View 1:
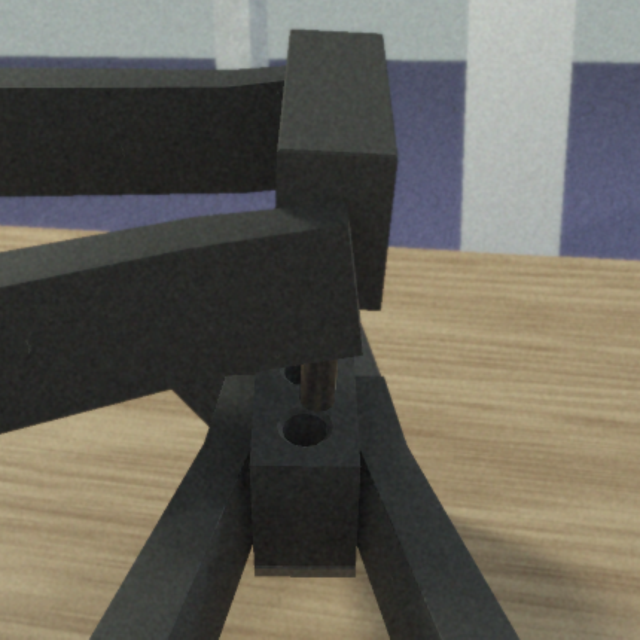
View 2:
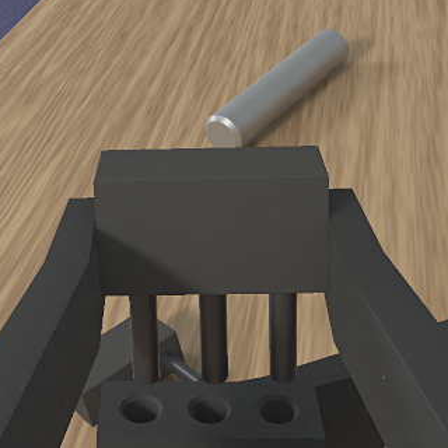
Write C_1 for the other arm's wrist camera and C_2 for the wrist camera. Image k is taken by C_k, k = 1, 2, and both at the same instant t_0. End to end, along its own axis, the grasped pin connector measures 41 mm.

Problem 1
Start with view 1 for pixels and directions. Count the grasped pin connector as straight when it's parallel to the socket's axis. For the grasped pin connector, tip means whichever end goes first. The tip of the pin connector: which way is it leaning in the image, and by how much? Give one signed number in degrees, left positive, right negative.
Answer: 3°
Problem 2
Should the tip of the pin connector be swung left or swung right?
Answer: It should be swung right.
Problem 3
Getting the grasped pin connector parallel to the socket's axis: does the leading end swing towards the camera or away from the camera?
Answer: away
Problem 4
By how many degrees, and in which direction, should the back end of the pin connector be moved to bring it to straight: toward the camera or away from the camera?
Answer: 2°, toward the camera
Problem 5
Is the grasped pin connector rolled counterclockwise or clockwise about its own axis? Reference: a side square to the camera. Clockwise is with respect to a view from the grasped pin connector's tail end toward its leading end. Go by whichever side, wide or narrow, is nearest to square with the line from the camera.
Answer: counterclockwise
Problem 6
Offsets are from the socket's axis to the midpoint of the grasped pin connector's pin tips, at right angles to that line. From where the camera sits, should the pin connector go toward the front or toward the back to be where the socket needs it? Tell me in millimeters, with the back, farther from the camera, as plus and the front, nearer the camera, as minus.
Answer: +0.9 mm
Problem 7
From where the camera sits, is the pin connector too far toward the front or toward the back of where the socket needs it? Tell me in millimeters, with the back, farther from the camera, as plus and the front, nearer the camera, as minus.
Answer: -0.9 mm
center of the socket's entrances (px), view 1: [305, 367]
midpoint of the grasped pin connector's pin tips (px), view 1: [318, 344]
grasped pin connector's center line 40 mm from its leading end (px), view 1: [336, 88]
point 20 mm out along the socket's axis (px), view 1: [305, 258]
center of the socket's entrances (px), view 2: [209, 408]
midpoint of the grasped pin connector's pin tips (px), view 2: [214, 376]
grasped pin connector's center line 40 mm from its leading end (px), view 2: [209, 165]
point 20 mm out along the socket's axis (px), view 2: [211, 311]
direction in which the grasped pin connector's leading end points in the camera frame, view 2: [0.03, 0.96, 0.29]
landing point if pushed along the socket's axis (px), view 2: [213, 401]
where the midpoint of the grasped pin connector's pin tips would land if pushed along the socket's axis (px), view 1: [317, 372]
